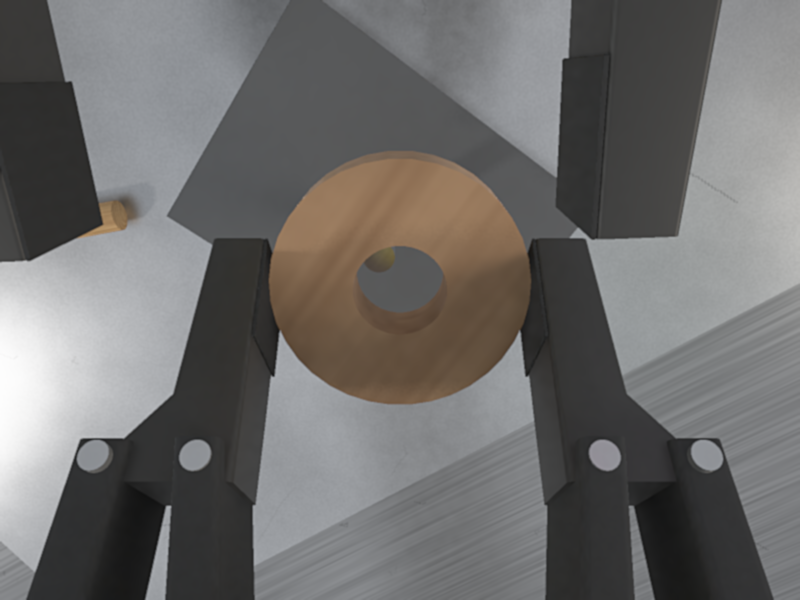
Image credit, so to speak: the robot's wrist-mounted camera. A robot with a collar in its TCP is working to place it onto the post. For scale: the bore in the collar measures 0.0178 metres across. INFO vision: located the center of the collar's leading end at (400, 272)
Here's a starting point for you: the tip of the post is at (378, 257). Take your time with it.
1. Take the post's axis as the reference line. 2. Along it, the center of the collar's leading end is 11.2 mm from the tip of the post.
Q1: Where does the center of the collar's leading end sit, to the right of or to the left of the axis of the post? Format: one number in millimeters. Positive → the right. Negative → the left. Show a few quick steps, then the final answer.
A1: Leading end at (400, 272), post at (378, 257)
Gap along the axis ≈ 11.2 mm
Pushed straight on, it lands at (400, 256)
Its miss has a component of 21.2 px to the right
Scale that way ≈ 4.48 px/mm
Offset = 21.2 / 4.48 = 4.7 mm
Answer: 4.7

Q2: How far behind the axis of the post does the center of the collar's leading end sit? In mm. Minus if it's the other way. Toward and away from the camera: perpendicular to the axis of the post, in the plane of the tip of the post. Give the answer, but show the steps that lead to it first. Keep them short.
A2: Leading end at (400, 272), post at (378, 257)
Gap along the axis ≈ 11.2 mm
Pushed straight on, it lands at (400, 256)
Its miss has a component of 1.9 px toward the viewer
Scale that way ≈ 4.3 px/mm
Offset = 1.9 / 4.3 = 0.4 mm
Answer: -0.4

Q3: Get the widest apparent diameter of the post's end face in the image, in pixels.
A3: 32 px

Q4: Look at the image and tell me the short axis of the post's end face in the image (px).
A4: 31 px

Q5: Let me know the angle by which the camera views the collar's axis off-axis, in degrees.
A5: 19°

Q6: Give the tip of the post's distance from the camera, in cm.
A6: 13.5 cm

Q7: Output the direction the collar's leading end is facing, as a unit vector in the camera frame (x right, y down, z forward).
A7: [0.00, -0.36, 0.93]

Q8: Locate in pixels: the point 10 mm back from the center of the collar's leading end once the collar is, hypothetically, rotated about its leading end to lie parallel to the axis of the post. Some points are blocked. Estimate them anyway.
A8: (400, 289)
